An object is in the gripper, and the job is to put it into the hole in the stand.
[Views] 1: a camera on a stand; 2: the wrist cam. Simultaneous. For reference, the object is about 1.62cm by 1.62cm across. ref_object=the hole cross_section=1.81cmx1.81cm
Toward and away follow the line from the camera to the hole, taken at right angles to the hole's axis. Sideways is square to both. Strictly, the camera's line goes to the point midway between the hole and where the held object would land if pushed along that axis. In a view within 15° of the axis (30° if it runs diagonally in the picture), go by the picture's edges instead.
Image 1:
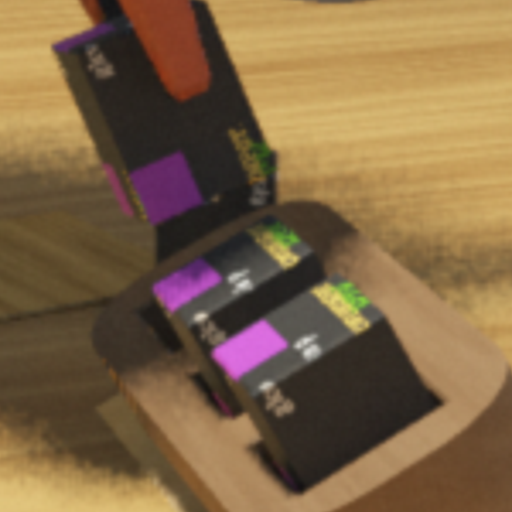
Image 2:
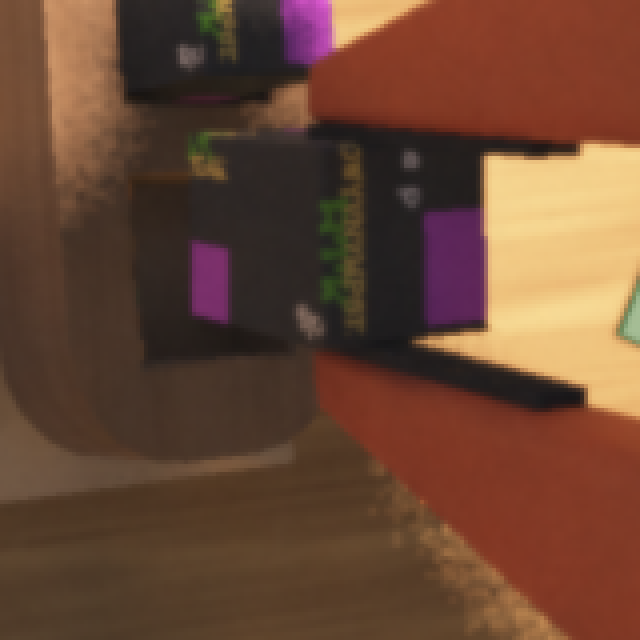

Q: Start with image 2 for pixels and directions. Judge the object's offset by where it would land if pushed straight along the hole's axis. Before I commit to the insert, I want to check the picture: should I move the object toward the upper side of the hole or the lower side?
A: Move it toward the lower side in the picture.

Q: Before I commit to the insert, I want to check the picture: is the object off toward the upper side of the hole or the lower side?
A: It's off toward the upper side in the picture.

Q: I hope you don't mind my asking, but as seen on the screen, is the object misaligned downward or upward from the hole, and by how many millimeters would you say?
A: Upward, 4.2 mm

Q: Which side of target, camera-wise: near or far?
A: Near.

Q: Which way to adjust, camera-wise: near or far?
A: Far.

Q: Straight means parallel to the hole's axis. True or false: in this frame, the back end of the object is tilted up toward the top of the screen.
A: False

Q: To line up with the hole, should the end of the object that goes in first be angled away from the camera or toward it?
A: toward
